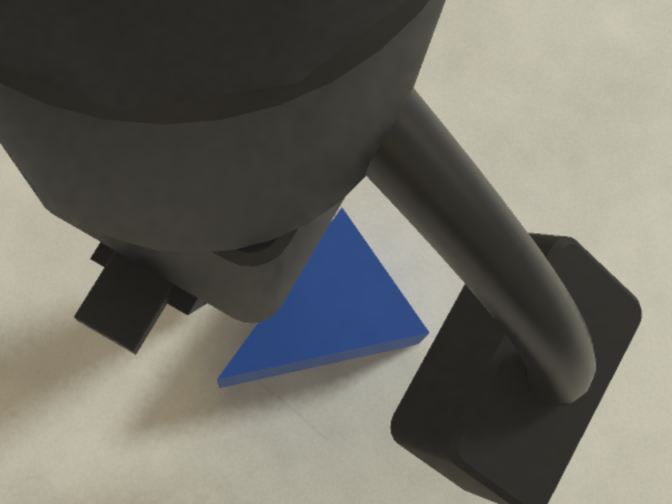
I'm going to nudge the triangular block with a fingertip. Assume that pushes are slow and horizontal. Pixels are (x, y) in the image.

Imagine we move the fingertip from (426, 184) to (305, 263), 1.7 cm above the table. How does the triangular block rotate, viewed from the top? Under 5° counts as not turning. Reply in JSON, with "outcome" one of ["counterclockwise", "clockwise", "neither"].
{"outcome": "counterclockwise"}
